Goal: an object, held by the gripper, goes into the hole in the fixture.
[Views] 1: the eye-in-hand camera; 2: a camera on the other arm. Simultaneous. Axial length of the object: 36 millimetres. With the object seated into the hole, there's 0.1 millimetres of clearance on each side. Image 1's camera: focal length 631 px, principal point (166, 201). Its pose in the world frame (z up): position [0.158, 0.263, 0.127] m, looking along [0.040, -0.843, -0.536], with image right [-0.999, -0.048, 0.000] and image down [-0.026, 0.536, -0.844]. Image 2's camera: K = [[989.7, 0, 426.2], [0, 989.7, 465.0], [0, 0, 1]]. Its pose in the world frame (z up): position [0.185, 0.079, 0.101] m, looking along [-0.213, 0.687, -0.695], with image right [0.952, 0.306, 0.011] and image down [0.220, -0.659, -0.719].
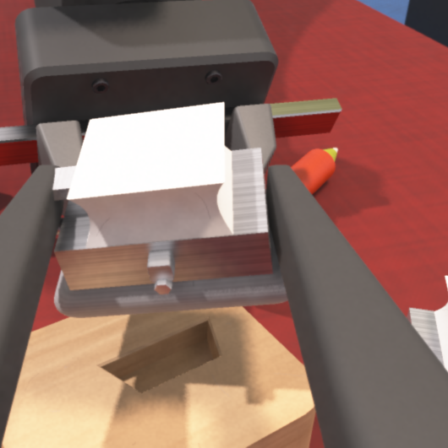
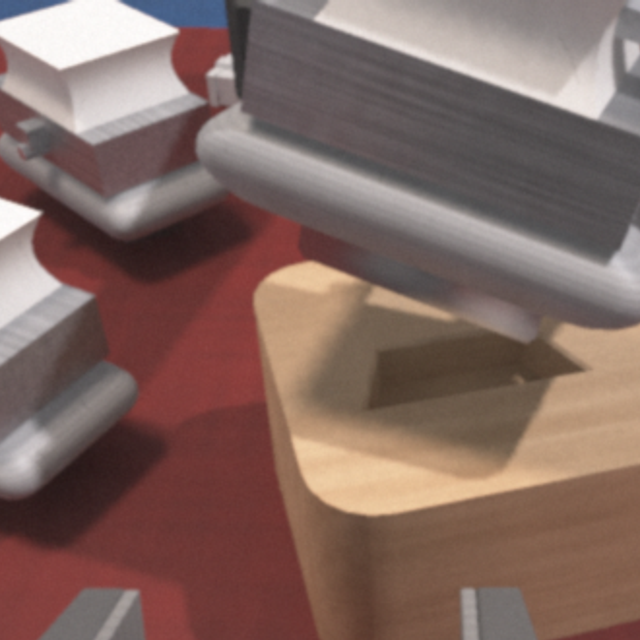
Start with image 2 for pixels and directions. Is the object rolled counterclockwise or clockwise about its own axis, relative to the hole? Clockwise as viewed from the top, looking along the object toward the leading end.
Clockwise
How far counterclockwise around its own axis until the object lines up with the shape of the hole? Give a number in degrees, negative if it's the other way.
36
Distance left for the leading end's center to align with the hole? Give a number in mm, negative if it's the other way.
-5
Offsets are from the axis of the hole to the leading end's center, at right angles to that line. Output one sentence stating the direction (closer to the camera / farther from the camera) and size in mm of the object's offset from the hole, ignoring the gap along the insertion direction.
The object is 4 mm closer to the camera.
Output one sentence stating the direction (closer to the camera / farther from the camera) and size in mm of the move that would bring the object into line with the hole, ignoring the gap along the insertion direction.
Move it 4 mm farther from the camera.
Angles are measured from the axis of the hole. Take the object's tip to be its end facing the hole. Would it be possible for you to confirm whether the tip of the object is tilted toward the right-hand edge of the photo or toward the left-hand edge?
It is tilted toward the left-hand edge.
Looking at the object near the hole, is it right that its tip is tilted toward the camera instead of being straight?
Yes
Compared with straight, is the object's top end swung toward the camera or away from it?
The top end is swung away from the camera.
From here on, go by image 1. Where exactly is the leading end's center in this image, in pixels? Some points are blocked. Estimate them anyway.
(186, 292)
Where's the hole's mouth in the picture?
(168, 356)
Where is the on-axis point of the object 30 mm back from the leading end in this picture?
(157, 177)
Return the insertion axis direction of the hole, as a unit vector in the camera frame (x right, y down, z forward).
[0.00, 0.84, 0.54]
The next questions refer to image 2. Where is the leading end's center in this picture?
(427, 281)
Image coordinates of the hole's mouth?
(466, 361)
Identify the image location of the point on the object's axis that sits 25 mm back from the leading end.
(489, 42)
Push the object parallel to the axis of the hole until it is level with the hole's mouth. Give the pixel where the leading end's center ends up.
(426, 379)
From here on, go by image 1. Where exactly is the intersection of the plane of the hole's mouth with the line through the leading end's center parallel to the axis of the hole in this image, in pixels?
(185, 340)
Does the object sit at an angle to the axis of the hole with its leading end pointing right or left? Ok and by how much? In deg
Right, 11 deg
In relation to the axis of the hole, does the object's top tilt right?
No
